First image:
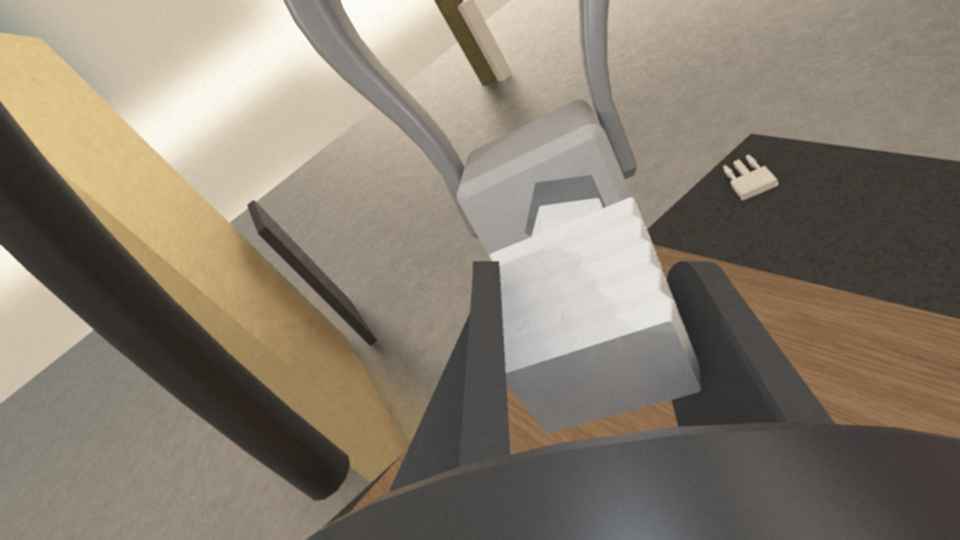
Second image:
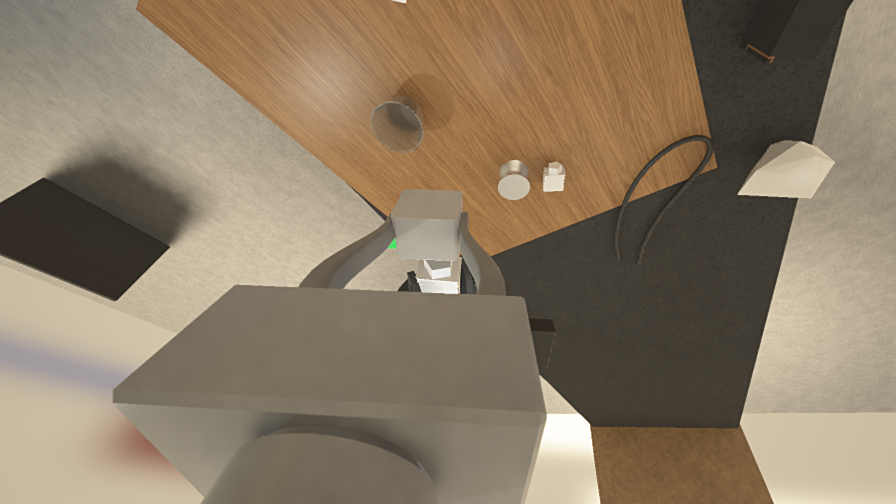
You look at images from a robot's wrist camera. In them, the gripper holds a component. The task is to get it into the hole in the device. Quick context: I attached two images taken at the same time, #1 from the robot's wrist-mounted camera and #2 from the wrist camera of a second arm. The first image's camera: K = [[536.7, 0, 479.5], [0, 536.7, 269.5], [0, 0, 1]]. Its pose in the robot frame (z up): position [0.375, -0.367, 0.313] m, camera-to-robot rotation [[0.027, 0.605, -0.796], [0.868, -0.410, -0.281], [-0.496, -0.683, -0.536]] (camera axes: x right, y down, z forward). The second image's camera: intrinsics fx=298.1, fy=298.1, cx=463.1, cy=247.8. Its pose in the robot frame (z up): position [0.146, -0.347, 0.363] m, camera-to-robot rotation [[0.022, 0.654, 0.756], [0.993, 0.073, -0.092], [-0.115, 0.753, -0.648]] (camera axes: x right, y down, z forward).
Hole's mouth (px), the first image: [566, 214]
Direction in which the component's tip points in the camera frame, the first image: [0.00, -0.66, 0.75]
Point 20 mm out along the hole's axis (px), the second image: [439, 271]
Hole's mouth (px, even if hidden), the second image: [437, 245]
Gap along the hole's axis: 10 mm

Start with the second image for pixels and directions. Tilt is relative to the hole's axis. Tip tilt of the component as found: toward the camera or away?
As found, the tip is tilted 14° toward the camera.

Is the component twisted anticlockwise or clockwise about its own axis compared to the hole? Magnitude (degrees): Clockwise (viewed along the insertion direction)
0°
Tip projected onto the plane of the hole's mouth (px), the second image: [437, 246]
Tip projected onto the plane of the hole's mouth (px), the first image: [567, 213]
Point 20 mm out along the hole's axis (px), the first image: [575, 256]
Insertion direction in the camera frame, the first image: [0.07, -0.47, 0.88]
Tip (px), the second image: [438, 258]

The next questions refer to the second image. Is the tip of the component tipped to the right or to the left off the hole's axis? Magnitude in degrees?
0°
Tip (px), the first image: [570, 232]

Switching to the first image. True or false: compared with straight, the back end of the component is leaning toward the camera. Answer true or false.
false

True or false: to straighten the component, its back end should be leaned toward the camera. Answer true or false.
true
